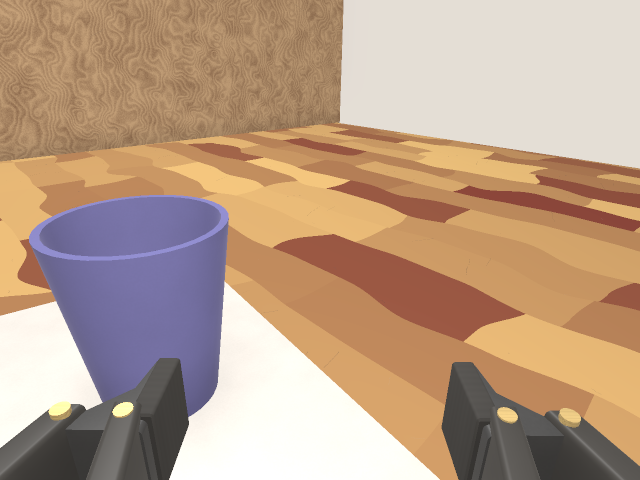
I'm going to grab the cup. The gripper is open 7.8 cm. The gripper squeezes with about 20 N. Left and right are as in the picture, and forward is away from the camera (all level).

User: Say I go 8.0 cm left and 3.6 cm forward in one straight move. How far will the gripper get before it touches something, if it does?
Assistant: All the way
